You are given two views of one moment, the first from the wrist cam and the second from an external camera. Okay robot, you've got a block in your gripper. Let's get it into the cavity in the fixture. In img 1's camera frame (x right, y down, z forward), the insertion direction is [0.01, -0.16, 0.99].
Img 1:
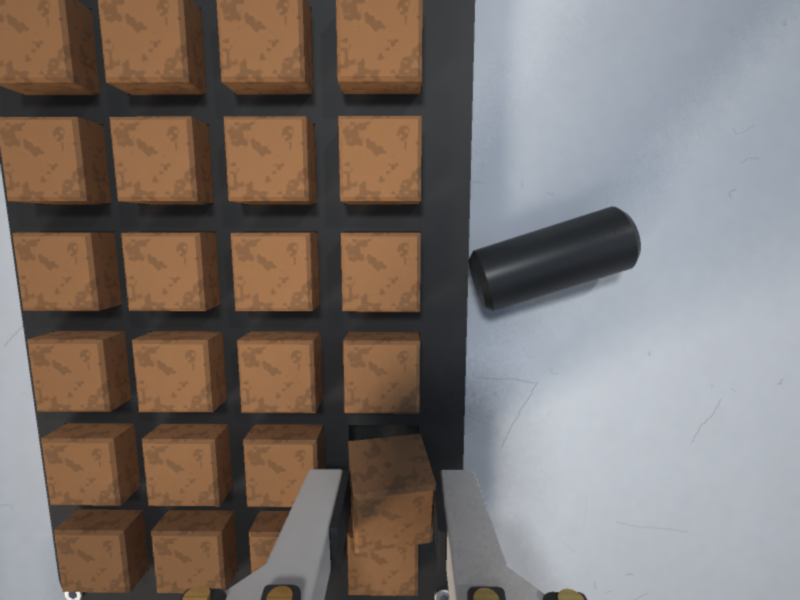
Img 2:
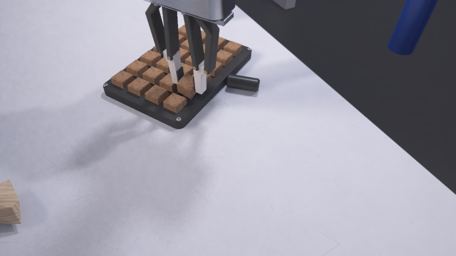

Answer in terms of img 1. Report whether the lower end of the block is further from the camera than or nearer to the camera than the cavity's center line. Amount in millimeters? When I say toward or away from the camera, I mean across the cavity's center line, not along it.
0.8 mm nearer

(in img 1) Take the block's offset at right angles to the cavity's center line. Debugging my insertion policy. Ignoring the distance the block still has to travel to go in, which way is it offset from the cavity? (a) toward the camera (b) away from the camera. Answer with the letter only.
a

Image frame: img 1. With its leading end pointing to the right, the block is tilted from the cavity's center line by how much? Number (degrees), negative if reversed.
-12

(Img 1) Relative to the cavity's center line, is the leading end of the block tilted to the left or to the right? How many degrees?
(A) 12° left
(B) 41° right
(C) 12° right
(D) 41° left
A

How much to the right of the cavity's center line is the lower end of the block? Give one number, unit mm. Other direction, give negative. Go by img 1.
0.2

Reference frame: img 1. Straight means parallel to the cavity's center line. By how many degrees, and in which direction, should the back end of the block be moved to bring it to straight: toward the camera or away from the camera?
14°, toward the camera

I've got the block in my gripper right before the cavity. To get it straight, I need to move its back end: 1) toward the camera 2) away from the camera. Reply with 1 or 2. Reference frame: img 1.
1
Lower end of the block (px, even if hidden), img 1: (384, 462)
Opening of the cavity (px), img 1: (383, 457)
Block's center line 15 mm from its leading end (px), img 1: (391, 503)
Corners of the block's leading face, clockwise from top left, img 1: (351, 441), (416, 434), (414, 482), (353, 490)
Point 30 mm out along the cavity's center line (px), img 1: (377, 521)
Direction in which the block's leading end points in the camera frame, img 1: [-0.17, -0.40, 0.90]
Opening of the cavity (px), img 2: (188, 92)
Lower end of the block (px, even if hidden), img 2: (189, 90)
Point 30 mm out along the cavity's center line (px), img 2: (187, 74)
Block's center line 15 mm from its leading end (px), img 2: (188, 83)
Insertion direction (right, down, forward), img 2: [-0.03, 0.69, 0.72]
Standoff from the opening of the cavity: 4.3 mm
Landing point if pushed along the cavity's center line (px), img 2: (189, 92)
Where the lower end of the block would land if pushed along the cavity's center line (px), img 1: (384, 455)
